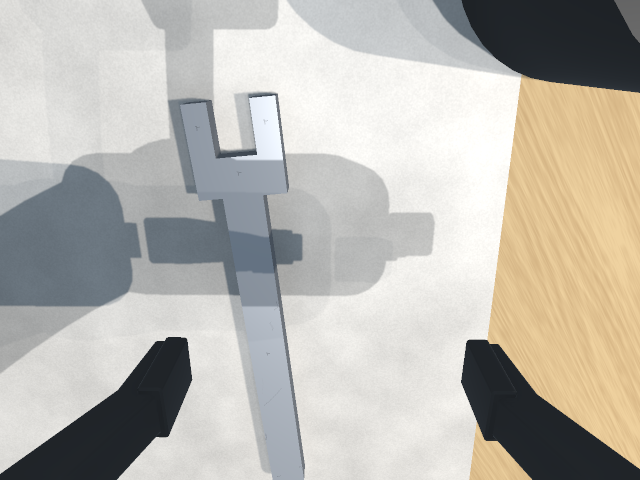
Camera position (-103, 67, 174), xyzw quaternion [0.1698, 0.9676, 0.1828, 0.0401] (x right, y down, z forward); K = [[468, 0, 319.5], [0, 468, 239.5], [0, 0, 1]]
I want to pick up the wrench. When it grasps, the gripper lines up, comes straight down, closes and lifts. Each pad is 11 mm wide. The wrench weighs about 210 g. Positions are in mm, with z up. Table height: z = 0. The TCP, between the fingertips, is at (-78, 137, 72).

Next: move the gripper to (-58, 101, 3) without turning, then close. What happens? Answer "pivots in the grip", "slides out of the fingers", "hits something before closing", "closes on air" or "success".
success
